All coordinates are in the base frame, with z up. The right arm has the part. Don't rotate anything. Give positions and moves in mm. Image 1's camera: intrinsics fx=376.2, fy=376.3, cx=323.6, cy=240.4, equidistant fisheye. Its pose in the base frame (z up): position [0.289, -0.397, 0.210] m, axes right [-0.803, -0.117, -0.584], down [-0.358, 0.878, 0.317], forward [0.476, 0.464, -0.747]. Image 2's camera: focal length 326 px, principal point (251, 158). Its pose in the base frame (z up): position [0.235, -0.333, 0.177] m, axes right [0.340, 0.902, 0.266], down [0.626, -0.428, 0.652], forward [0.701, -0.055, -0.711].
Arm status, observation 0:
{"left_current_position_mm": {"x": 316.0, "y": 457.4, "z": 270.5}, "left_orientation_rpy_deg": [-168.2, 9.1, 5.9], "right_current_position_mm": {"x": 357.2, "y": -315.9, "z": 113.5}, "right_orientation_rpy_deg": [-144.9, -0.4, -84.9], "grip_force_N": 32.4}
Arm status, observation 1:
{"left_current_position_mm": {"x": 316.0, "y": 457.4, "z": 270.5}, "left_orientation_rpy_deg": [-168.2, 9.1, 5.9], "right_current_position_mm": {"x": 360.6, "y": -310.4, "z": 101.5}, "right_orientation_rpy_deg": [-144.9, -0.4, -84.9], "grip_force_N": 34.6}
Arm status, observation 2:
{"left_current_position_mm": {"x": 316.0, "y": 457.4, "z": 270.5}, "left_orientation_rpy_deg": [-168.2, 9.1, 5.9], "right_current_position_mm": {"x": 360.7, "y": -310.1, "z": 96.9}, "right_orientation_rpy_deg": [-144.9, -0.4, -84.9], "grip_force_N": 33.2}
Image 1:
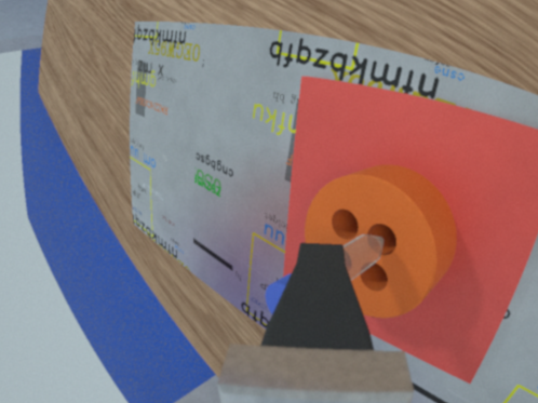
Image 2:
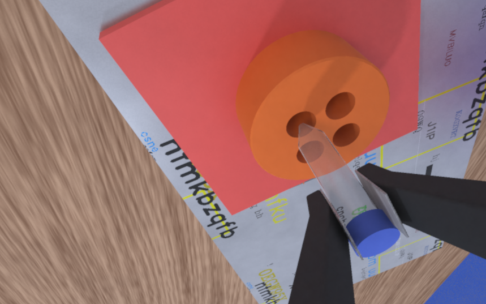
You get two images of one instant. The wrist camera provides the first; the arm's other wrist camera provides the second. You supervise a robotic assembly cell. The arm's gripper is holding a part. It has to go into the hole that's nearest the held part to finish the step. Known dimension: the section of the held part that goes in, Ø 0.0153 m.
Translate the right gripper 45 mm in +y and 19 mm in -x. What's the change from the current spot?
{"x": -19.0, "y": 45.0, "z": 0.0}

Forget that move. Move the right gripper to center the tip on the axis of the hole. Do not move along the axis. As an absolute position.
{"x": 360.7, "y": -310.1, "z": 96.9}
